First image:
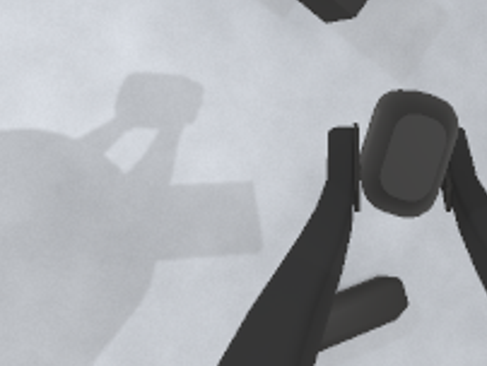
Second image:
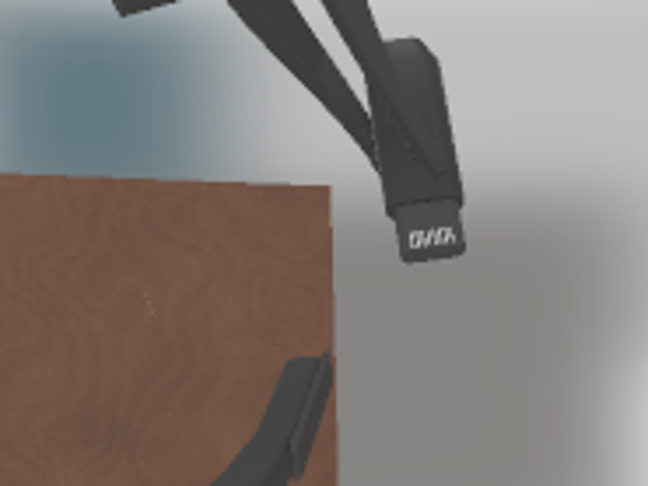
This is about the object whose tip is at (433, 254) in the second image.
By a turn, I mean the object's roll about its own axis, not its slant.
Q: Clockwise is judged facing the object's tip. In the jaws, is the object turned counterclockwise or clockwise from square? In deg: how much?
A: 18° counterclockwise

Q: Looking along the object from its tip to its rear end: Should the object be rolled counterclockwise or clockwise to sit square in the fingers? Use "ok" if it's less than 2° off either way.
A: Clockwise

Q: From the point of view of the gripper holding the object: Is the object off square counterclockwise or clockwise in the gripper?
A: Clockwise
